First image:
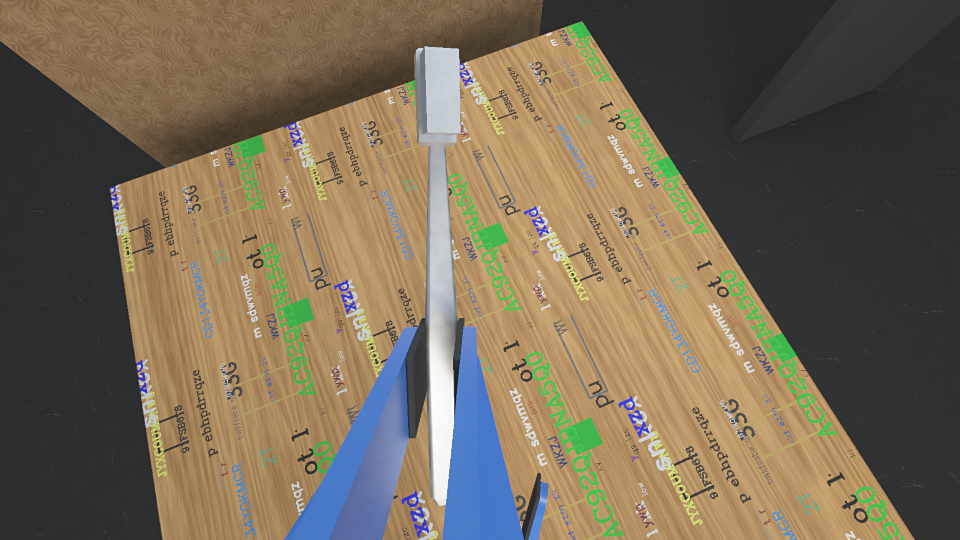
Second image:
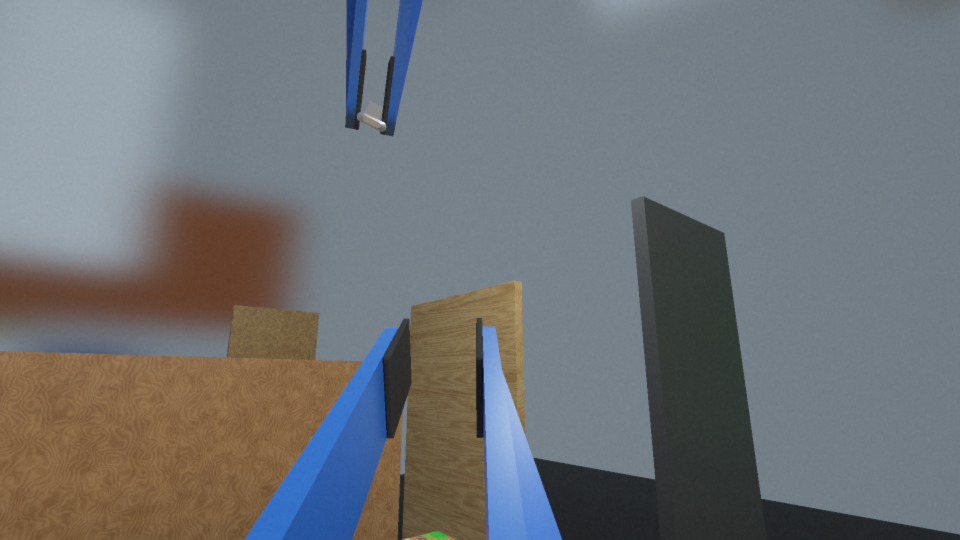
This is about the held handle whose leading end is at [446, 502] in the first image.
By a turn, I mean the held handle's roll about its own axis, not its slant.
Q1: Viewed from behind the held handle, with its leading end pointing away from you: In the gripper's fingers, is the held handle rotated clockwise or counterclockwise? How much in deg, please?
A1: Counterclockwise, 15°

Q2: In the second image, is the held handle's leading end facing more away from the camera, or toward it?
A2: Toward

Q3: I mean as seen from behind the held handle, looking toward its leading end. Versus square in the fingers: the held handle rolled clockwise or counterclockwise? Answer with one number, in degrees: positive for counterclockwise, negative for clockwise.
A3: 15

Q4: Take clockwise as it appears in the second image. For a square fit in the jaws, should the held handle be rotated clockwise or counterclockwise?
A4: Counterclockwise

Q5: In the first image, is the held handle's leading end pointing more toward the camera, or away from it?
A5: Away
